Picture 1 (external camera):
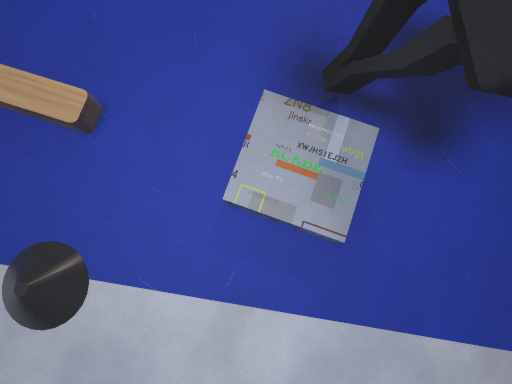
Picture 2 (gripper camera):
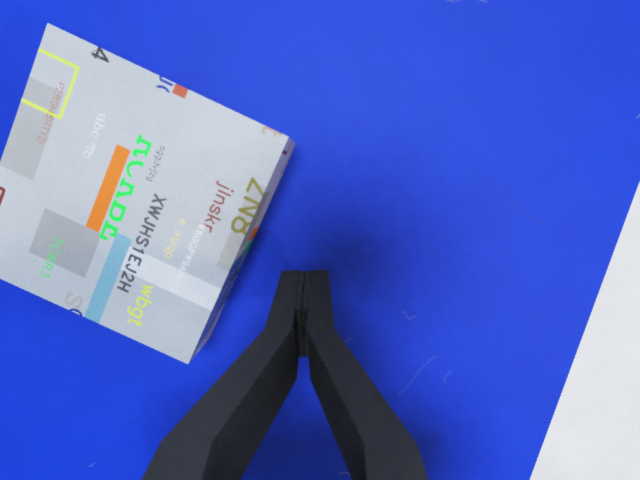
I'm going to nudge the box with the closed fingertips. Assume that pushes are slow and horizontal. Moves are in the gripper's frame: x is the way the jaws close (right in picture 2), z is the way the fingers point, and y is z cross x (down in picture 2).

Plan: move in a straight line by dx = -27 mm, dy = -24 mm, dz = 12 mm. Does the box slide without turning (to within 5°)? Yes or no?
No
